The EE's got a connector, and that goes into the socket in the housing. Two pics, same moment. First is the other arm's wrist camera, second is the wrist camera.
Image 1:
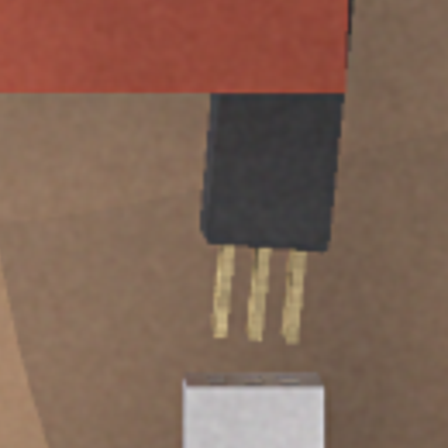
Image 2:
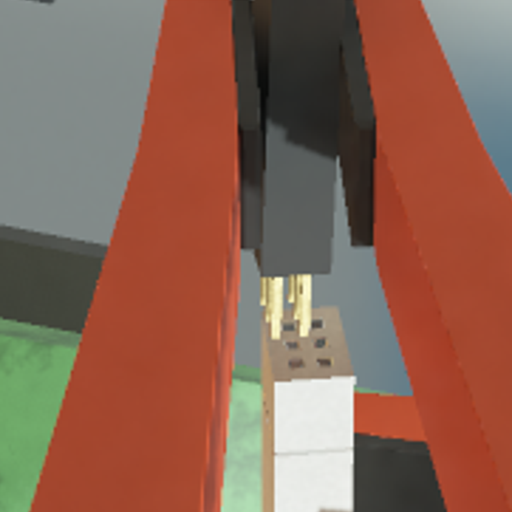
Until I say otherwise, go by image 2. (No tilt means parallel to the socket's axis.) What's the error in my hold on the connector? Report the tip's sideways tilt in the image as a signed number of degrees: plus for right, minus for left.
-2.1°

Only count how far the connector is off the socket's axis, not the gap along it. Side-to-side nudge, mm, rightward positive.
2.0 mm

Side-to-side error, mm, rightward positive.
-2.0 mm

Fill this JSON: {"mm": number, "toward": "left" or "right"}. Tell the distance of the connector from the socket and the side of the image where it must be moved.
{"mm": 2.0, "toward": "right"}

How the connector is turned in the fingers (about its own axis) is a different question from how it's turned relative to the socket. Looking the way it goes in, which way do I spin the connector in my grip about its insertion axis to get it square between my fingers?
Clockwise

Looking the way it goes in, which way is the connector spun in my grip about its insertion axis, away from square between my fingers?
Counterclockwise

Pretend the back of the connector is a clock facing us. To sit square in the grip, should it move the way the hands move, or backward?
It should move the way the hands move, 7.5°.

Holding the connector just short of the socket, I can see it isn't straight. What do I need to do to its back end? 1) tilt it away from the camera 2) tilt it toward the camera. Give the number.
2
